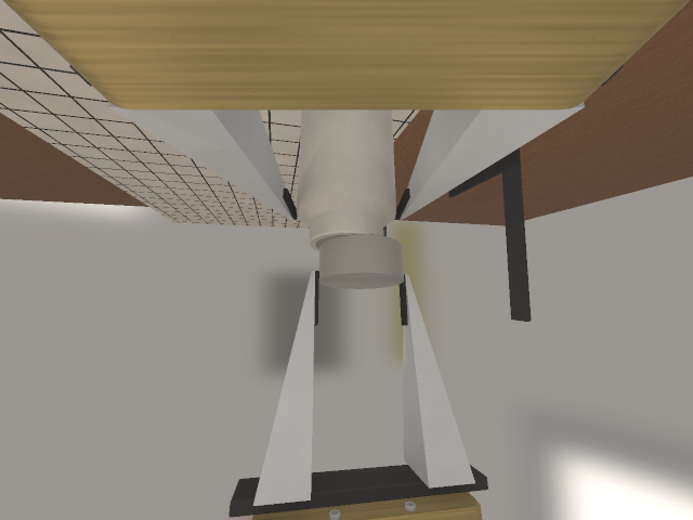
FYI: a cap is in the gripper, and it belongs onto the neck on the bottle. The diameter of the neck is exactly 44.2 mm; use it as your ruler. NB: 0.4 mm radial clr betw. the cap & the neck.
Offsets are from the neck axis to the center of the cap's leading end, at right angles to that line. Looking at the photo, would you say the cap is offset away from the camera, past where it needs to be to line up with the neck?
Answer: Yes
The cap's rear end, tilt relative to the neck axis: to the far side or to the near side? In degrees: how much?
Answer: 0 deg
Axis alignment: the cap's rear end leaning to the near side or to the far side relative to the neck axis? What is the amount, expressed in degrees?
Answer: 0 deg
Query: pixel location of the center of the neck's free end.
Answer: x=346, y=245
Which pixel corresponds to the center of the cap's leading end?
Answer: x=360, y=248
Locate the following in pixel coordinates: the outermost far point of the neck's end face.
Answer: x=347, y=255
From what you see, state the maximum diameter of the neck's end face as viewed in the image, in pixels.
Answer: 72 px
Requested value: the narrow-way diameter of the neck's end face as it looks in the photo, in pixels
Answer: 23 px
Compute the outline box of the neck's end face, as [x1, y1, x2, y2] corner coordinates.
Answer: [310, 232, 382, 255]
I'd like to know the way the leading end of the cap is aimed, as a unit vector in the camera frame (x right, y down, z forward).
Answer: [0.00, -0.96, 0.27]
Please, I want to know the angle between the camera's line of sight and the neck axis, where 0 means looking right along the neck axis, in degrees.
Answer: 72 deg
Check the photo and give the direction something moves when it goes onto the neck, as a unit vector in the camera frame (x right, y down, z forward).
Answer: [0.00, -0.97, 0.26]
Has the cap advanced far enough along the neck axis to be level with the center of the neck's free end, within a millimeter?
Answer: Yes
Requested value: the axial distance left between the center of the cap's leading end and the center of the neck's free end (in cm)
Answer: 0.03 cm
